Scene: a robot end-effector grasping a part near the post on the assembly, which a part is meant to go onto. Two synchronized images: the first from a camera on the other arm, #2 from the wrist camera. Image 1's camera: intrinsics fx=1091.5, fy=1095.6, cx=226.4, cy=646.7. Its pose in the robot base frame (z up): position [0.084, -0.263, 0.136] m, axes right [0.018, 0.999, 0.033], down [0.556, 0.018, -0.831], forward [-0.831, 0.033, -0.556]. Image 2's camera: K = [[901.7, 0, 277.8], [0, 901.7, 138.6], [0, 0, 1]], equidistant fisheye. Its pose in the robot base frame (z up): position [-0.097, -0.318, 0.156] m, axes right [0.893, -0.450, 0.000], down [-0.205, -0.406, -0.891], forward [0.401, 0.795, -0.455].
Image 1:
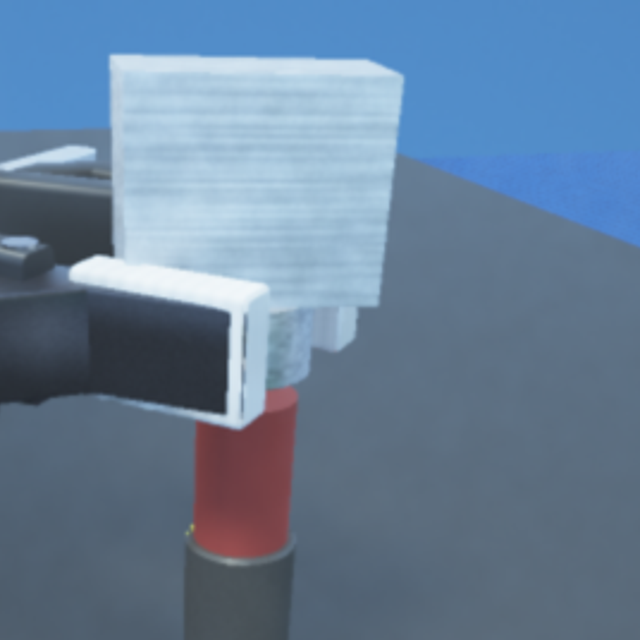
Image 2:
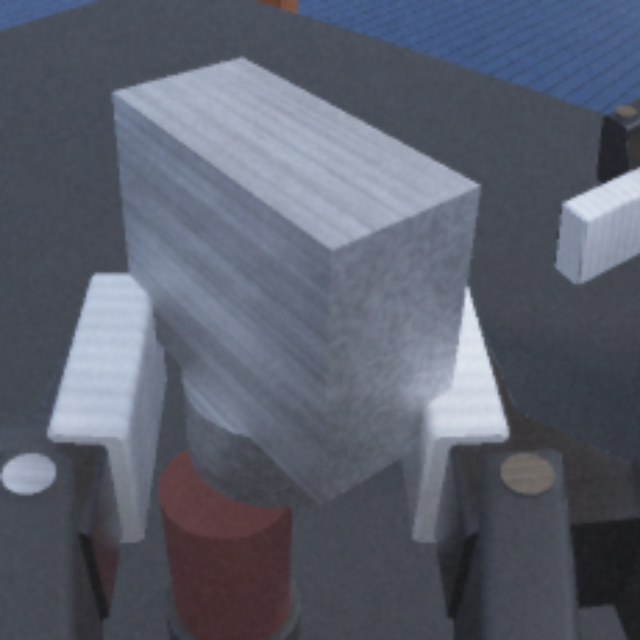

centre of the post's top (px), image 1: (247, 393)
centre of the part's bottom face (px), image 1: (239, 367)
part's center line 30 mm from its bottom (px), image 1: (250, 133)
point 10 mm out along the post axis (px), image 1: (250, 326)
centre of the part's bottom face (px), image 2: (277, 443)
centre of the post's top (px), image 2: (225, 487)
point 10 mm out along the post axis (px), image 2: (221, 426)
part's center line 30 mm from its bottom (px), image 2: (277, 209)
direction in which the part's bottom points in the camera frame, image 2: [0.00, 0.89, 0.45]
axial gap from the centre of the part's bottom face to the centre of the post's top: 6.1 mm
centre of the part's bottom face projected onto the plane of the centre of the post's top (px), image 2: (277, 479)
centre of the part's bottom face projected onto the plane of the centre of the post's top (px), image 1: (238, 408)
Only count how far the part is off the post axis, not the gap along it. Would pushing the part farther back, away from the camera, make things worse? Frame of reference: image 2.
Yes
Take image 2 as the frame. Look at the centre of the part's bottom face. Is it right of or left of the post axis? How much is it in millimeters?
right, 5.9 mm
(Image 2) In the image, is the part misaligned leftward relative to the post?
No
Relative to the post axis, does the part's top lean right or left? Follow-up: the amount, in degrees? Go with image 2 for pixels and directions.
0°
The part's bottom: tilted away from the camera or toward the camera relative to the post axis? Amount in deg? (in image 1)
0°
